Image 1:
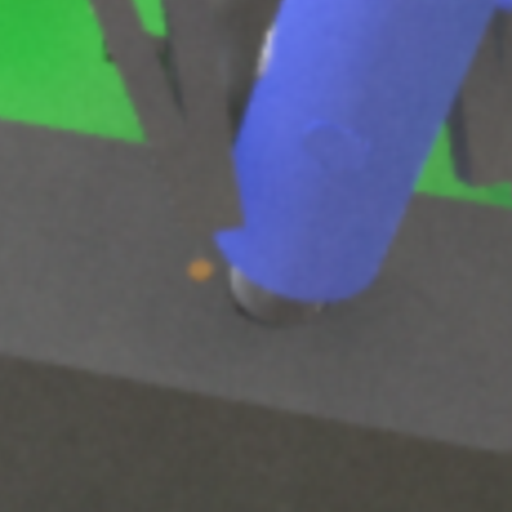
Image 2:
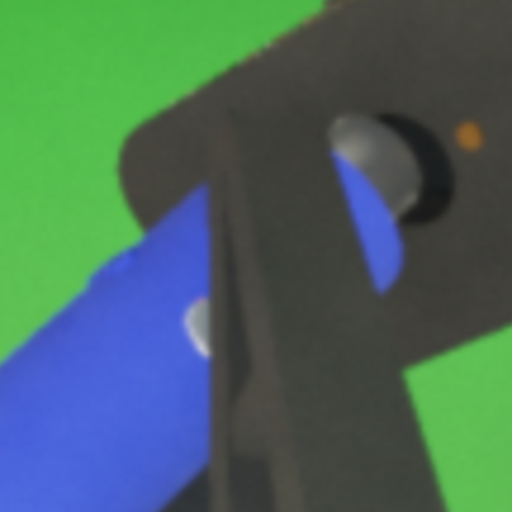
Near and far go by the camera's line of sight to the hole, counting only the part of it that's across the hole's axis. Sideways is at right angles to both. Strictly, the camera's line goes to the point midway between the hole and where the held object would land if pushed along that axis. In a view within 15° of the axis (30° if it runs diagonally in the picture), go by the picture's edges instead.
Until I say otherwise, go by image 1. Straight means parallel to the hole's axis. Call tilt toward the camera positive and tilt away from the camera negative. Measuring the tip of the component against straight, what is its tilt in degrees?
+1.8°
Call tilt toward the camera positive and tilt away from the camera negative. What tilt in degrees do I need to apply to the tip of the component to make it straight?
-1.8°
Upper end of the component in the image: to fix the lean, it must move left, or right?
left
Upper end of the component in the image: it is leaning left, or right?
right
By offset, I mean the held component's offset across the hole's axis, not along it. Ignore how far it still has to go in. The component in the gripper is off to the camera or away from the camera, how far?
To the camera, 1.7 mm.
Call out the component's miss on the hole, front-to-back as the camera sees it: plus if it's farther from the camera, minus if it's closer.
-1.7 mm
